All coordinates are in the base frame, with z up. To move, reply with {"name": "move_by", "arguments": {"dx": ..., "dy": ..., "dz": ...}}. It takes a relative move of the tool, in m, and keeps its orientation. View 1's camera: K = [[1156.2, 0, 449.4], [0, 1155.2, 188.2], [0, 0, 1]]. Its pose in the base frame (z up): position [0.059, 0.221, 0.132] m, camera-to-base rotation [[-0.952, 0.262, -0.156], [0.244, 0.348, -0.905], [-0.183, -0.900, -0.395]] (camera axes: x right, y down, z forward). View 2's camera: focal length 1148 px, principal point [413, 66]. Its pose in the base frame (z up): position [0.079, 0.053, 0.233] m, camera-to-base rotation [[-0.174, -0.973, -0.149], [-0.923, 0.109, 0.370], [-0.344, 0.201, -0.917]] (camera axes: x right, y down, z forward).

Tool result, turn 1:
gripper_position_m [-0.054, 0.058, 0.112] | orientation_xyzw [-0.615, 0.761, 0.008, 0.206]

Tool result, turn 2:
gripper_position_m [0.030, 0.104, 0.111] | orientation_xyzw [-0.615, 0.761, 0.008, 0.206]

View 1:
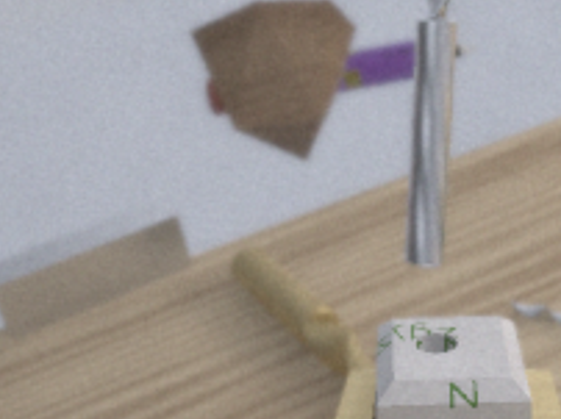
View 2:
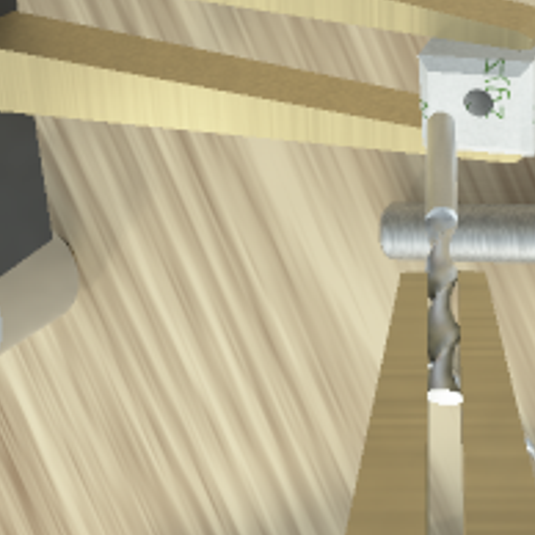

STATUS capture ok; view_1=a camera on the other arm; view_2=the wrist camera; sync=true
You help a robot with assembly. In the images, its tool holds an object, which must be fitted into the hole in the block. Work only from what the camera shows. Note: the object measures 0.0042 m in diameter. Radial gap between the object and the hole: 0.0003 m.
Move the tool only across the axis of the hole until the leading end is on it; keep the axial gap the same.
{"name": "move_by", "arguments": {"dx": -0.002, "dy": -0.003, "dz": 0.000}}
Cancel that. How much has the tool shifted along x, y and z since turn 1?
[0.084, 0.046, -0.001]
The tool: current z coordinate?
0.111
